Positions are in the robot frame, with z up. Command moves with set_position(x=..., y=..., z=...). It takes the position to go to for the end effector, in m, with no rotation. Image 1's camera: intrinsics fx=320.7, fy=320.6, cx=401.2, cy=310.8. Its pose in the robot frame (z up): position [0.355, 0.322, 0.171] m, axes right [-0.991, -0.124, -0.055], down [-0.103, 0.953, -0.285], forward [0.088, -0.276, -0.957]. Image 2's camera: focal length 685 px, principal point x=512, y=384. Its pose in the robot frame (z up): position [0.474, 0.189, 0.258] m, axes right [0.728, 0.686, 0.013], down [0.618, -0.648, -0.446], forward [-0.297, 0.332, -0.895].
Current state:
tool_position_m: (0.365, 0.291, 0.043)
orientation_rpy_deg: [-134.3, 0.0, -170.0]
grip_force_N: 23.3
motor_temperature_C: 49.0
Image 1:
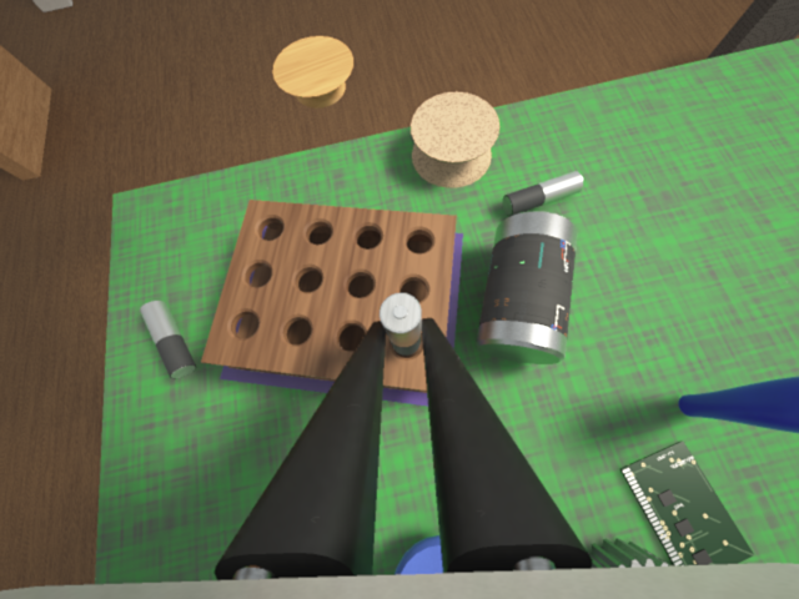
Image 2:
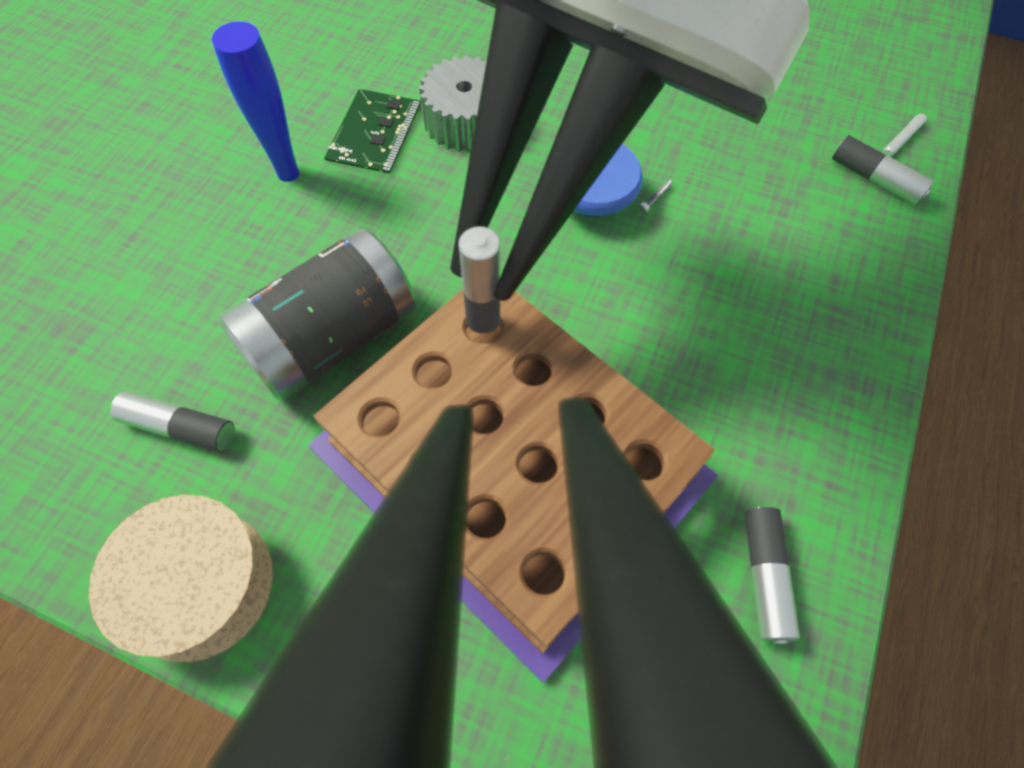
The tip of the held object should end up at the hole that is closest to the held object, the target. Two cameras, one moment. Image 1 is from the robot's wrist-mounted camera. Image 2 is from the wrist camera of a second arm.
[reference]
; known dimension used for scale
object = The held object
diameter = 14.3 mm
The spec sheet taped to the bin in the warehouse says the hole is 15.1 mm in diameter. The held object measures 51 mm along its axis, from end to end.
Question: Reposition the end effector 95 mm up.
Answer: set_position(x=0.365, y=0.291, z=0.138)
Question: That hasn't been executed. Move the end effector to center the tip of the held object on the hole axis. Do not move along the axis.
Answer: set_position(x=0.365, y=0.291, z=0.043)
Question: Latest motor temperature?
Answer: 49.0 C
